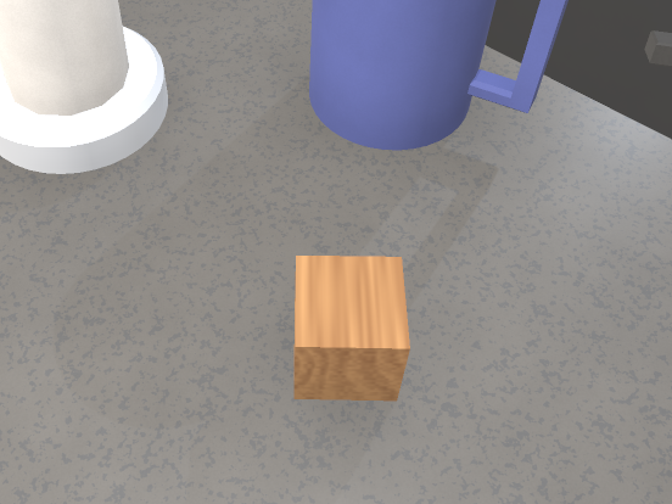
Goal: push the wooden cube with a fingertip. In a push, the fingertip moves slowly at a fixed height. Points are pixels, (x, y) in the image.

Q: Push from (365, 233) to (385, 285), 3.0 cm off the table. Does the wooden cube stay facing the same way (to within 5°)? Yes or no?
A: No
